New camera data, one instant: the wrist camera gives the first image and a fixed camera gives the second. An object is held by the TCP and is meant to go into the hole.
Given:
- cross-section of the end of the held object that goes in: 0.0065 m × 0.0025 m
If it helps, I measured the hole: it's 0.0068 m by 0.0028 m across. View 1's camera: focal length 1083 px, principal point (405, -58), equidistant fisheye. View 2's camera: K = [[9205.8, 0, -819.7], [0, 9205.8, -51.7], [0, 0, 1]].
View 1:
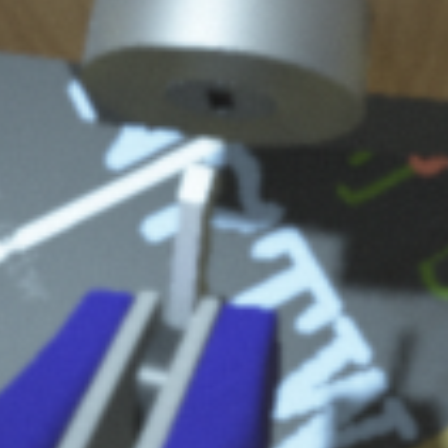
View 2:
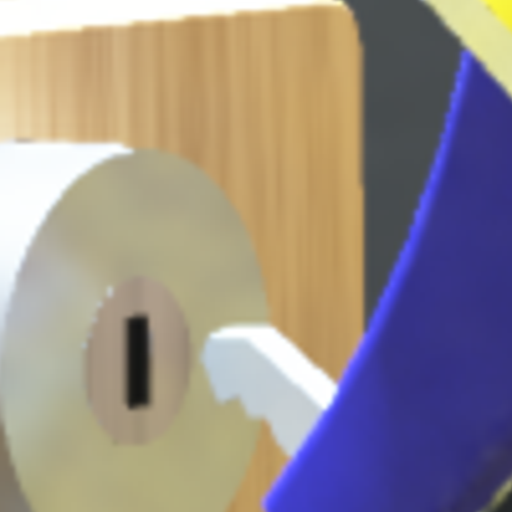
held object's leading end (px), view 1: (202, 164)
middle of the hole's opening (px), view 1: (221, 100)
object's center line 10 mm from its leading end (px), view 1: (194, 250)
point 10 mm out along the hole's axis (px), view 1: (209, 187)
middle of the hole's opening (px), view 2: (137, 361)
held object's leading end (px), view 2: (217, 342)
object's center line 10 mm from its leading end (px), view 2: (306, 424)
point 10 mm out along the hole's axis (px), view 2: (244, 369)
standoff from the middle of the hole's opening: 8.1 mm
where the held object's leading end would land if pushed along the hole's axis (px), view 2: (130, 336)
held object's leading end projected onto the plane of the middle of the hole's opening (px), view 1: (212, 93)

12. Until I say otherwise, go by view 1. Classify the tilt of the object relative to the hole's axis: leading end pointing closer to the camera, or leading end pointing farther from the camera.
closer

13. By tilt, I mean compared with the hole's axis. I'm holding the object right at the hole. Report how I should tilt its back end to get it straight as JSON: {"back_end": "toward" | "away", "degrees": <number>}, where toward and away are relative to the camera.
{"back_end": "toward", "degrees": 33}

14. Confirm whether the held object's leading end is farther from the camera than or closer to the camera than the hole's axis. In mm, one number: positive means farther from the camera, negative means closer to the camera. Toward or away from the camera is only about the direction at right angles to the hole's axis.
-1.9

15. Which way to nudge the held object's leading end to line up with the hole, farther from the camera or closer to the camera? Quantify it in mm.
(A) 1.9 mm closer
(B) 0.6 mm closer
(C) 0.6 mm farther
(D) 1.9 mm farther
D

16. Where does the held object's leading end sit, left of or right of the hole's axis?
left

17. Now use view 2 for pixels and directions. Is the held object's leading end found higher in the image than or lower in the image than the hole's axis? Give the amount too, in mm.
1.9 mm higher

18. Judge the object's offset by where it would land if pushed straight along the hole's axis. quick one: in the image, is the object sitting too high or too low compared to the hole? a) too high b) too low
a
